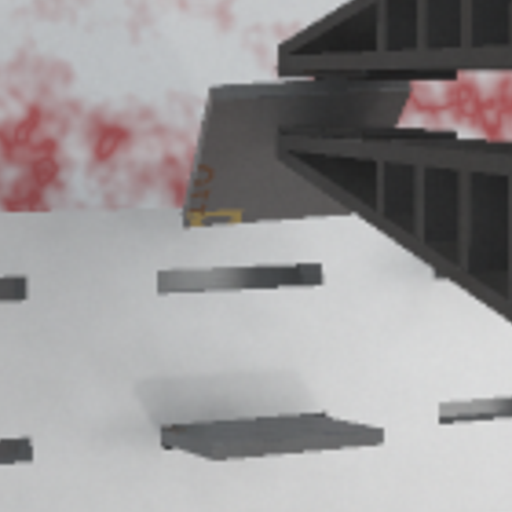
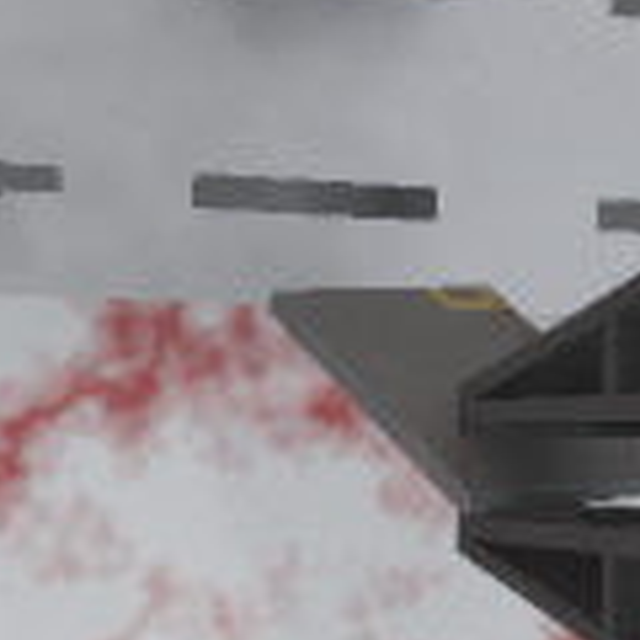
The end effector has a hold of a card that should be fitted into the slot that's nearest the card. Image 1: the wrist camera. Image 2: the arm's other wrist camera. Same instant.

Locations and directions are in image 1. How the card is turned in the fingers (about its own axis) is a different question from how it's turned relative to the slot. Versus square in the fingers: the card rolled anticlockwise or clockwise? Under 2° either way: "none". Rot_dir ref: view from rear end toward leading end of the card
Anticlockwise

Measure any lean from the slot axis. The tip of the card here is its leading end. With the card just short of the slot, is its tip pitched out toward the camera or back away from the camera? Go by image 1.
Back away from the camera

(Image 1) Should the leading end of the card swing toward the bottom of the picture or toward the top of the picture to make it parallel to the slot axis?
Up

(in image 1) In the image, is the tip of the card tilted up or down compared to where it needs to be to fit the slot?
down

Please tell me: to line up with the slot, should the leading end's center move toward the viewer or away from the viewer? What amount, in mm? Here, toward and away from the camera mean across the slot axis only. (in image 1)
Away, 0.7 mm
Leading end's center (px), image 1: (271, 214)
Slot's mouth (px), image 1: (241, 278)
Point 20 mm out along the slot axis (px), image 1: (297, 279)
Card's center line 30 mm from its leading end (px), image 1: (309, 95)
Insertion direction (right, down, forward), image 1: [-0.40, 0.07, 0.91]
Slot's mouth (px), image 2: (318, 197)
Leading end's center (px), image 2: (380, 296)
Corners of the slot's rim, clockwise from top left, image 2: (193, 172), (438, 188), (436, 222), (192, 208)
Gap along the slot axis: 13.3 mm
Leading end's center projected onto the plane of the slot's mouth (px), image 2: (320, 289)
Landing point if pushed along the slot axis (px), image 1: (235, 217)

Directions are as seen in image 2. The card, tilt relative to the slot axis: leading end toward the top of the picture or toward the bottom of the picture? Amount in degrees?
Up, 26°

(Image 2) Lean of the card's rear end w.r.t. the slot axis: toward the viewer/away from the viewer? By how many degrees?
Away, 12°

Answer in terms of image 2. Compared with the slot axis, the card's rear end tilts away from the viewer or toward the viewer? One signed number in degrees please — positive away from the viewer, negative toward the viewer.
12
